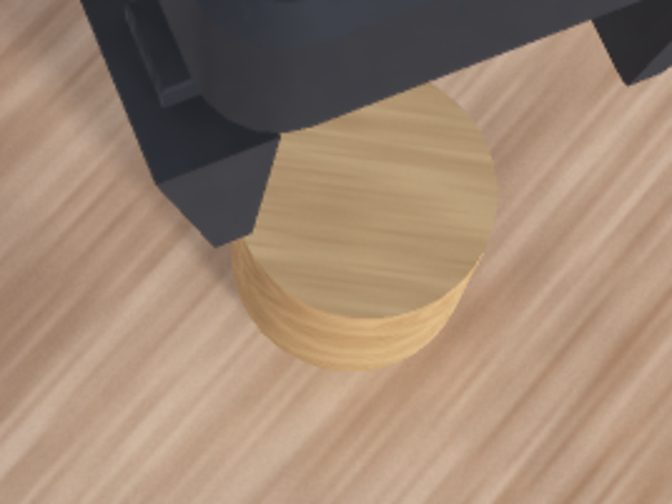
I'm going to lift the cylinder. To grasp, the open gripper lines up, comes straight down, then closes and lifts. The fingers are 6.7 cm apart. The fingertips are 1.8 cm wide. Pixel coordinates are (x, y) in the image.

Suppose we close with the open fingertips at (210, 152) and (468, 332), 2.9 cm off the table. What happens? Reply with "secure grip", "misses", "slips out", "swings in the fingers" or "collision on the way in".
secure grip
